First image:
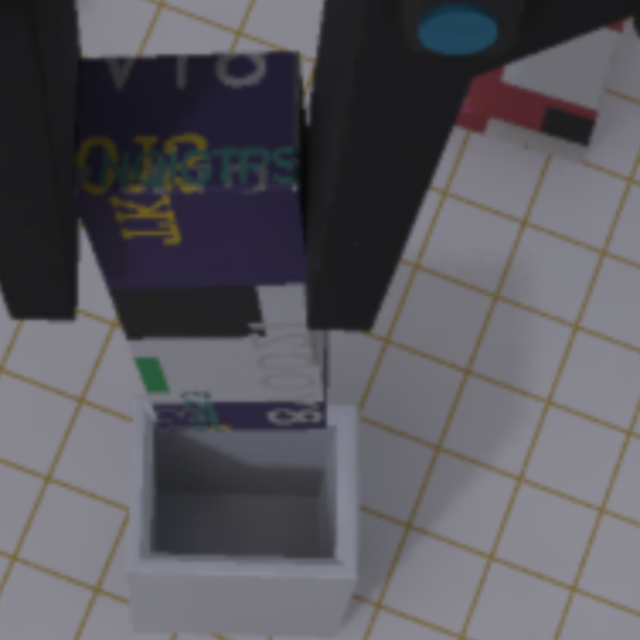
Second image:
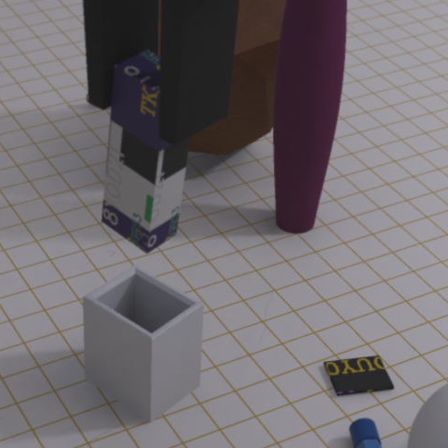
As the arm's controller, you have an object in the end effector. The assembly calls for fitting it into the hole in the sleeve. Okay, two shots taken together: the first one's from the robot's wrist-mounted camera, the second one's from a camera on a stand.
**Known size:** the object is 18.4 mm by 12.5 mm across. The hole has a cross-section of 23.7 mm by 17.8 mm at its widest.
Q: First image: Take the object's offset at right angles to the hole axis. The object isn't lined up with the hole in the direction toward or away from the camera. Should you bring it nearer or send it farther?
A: Nearer
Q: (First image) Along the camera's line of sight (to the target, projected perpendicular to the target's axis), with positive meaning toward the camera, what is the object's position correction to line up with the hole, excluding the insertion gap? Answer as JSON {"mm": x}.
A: {"mm": 3.2}
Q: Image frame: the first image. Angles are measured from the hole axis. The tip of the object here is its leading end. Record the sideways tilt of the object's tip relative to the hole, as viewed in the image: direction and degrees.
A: Right, 7.5°
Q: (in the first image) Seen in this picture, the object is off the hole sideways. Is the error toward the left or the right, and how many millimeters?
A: Toward the left, 1.4 mm
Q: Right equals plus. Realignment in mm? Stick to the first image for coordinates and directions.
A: 1.4 mm
